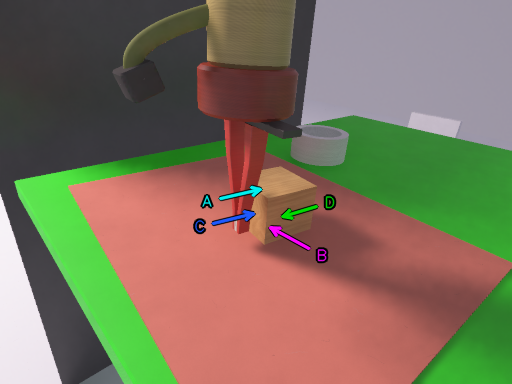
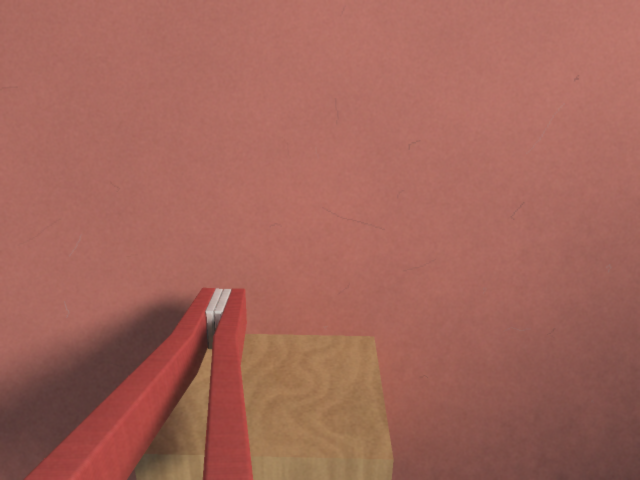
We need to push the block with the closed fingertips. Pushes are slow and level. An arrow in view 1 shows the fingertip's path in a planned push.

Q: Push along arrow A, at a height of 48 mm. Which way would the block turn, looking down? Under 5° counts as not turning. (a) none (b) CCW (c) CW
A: a
